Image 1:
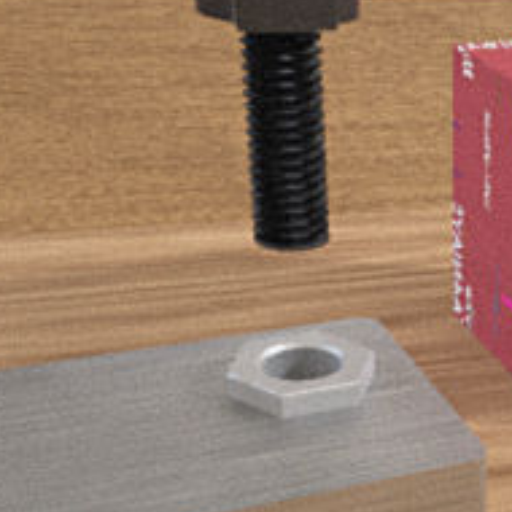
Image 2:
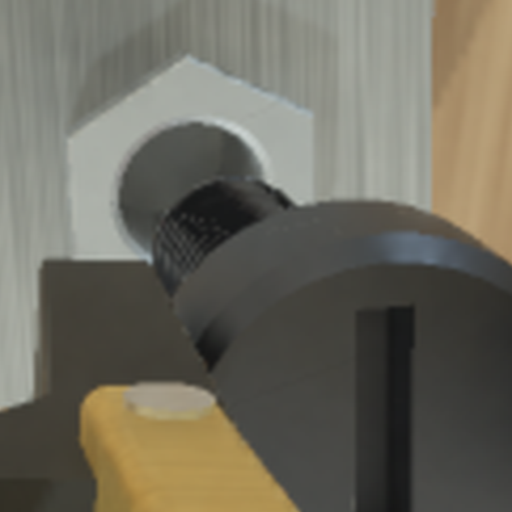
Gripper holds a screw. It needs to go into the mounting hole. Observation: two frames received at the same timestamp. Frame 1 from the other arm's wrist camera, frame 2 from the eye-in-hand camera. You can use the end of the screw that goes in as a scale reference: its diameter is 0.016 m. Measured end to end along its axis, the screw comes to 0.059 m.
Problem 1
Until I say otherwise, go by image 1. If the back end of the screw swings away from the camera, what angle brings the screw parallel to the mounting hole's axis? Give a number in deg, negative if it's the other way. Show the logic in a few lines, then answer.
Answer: Tip at (292, 240)
30 mm back along its center line: (284, 96)
If it were straight, that would be at (282, 97)
The difference has a component of 0.9 px farther from the camera
At about 1.37 px/mm, that's 0.9 / 1.37 = 0.7 mm
Its back end leans asin(0.7 / 30) = 1° that way, so its tip points closer to the camera
So: -1
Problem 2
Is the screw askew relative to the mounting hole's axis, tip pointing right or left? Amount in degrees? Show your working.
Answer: Tip at (292, 240)
30 mm back along its center line: (284, 96)
If it were straight, that would be at (282, 97)
The difference has a component of 1.8 px right
At about 5.25 px/mm, that's 1.8 / 5.25 = 0.3 mm
Its back end leans asin(0.3 / 30) = 1° that way, so its tip points left
So: left, 1°
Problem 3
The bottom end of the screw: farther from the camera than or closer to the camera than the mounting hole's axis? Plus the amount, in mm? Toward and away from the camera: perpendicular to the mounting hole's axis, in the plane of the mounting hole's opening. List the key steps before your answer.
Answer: Image 1: tip at (292, 240), mounting hole at (301, 360)
Image 2: tip at (227, 248), mounting hole at (193, 196)
Let g be the gap along the axis, d the offset away from image 1's camera, and s the offset to the right in image 1
s ≈ -0.2 mm
In image 1 it looks 25.4 mm out along the axis: 0.9 g + 0.44 d = 25.4
In image 2 it looks -0.4 mm across the axis (right is positive): 0.68 d - 0.73 s = -0.4
Solving: g = 28.6 mm, d = -0.8 mm
So: closer, 0.8 mm
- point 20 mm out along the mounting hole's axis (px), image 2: (220, 233)
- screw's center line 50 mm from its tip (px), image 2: (350, 406)
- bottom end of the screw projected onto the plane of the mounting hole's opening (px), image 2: (187, 194)
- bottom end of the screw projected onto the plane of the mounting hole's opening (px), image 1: (300, 362)
